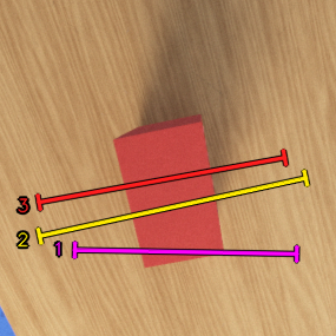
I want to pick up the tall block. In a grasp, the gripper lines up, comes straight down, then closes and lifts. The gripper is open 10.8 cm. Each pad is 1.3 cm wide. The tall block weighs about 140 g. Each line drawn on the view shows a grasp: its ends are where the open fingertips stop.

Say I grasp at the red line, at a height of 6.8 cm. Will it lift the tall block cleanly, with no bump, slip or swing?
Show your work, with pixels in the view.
Open fingertips: [39, 202] and [284, 157]
Way in: clear.
The fingers overlap it by 1.5 cm from their tips.
Width at the pads: 3.5 cm
Once gripped, the pads press on it head-on.
Weight: about 140 g
Center of mass: [176, 182], 0.6 cm horizontally from the middle of where it's gripped
The pads can hold that.
Answer: Yes
